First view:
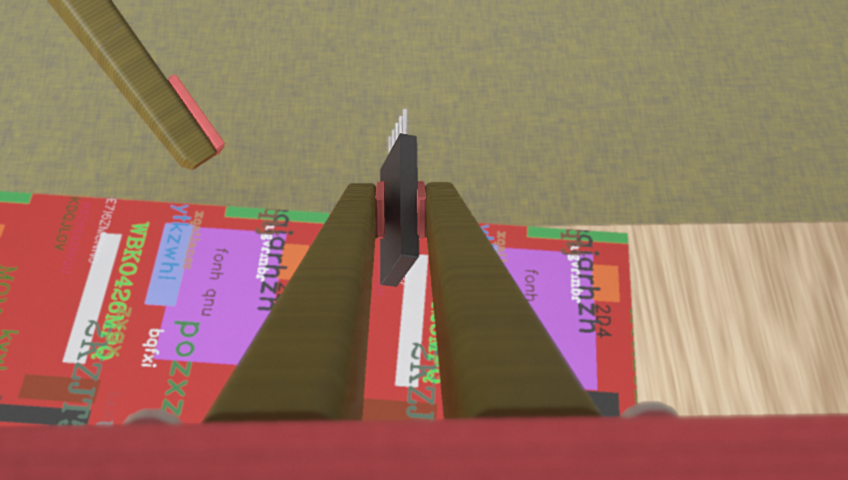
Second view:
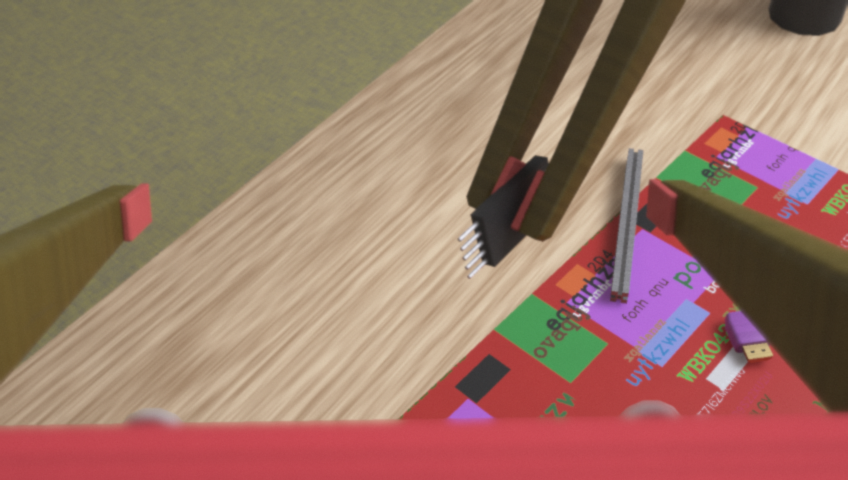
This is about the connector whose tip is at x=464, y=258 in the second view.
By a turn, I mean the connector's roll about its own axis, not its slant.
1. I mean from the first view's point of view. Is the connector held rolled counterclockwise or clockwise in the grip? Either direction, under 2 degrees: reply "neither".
clockwise
